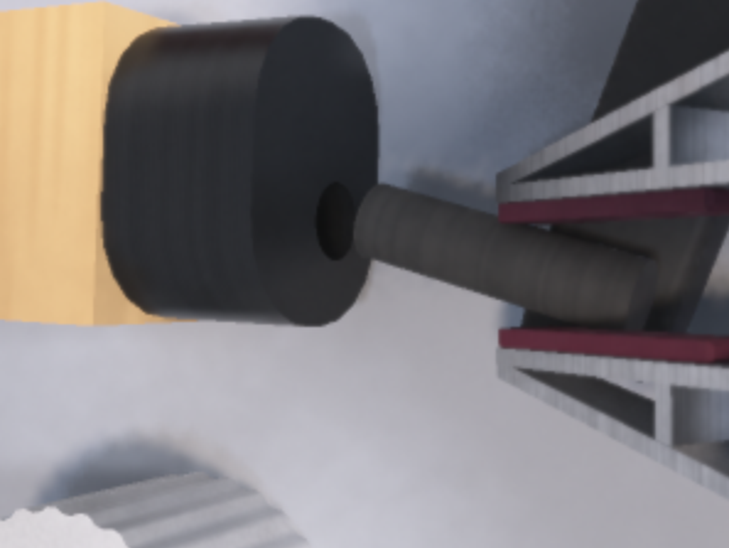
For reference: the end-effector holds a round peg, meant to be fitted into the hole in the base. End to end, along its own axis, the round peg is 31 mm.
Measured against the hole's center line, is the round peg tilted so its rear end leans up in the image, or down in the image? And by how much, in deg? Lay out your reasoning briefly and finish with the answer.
Tip at [374, 220]
30 mm back along its center line: [630, 297]
If it were straight, that would be at [642, 223]
The difference has a component of 74.0 px down in the image
At about 10.15 px/mm, that's 74.0 / 10.15 = 7.3 mm
Its rear end leans asin(7.3 / 30) = 14° that way, so its tip points up in the image
=> down, 14 degrees
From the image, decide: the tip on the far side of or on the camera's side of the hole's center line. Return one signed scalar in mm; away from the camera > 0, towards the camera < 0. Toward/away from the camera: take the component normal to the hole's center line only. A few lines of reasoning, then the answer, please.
Tip at [374, 220], hole at [336, 221]
Gap along the axis ≈ 7.2 mm
Pushed straight in, it lands at [319, 219]
Its miss has a component of 17.3 px towards the camera
Scale that way ≈ 4.49 px/mm
Offset = 17.3 / 4.49 = 3.9 mm
=> -3.9
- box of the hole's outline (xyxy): [315, 182, 355, 260]
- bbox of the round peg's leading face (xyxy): [353, 183, 395, 256]
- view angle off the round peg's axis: 61 degrees
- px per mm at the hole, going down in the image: 8.6
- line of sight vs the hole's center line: 59 degrees
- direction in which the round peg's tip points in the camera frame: [-0.85, -0.26, 0.45]
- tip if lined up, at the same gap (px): [391, 222]
